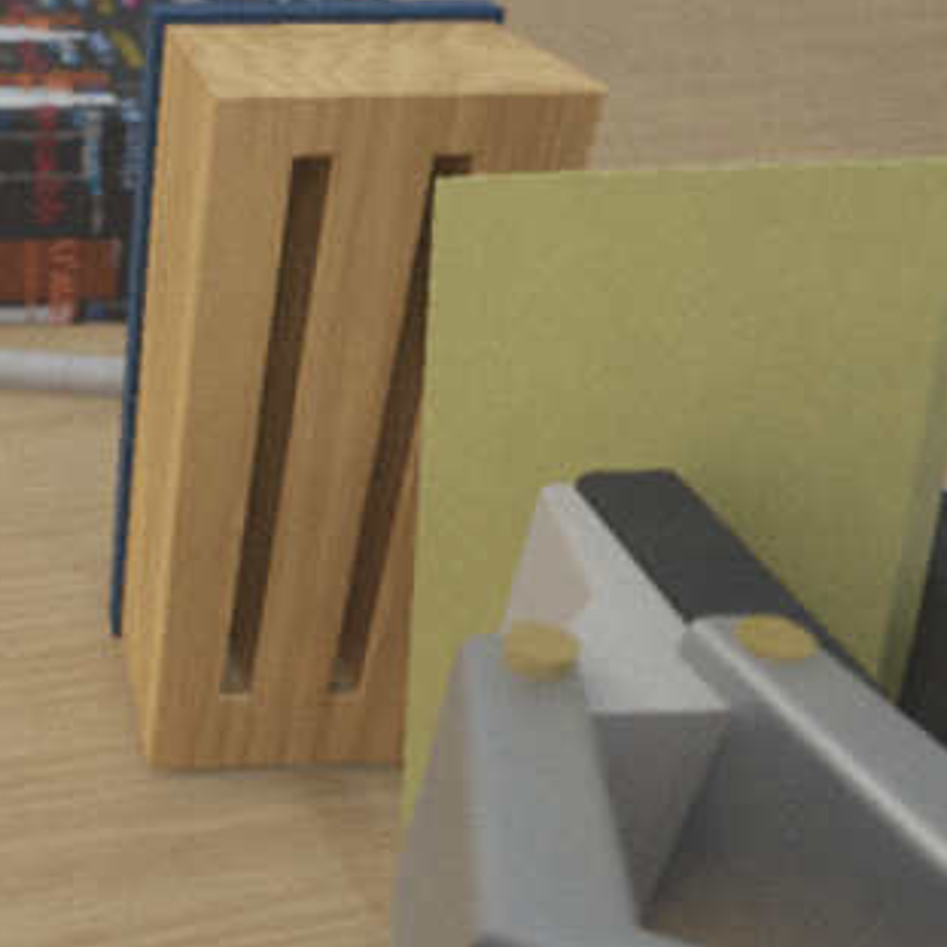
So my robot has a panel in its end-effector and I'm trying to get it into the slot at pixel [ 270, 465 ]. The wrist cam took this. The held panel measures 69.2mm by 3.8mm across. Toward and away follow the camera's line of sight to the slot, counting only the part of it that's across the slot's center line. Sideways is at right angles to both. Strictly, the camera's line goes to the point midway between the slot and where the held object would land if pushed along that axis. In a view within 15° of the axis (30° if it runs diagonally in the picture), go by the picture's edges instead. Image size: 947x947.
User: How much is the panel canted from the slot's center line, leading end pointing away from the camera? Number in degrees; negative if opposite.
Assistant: 1
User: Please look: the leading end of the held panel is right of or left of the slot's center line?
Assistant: Right
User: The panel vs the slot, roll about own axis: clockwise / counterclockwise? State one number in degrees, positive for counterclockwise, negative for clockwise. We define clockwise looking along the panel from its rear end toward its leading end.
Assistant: 0
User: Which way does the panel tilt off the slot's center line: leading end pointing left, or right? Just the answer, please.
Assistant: Left
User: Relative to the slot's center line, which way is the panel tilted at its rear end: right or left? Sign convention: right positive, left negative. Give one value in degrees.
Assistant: 29
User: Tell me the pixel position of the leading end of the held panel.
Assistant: [429, 526]
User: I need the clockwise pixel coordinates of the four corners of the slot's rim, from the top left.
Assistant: [294, 159], [334, 158], [251, 696], [221, 697]
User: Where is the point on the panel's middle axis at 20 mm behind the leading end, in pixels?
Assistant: [585, 571]
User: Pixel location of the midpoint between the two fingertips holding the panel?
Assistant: [698, 593]
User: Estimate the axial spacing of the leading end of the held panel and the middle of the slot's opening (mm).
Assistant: 17.5
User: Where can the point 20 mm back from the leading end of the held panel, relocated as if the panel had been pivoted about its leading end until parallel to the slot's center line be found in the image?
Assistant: [495, 636]
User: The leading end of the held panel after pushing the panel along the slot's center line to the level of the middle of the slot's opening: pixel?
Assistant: [383, 449]
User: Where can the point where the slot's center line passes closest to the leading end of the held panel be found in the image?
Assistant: [304, 543]
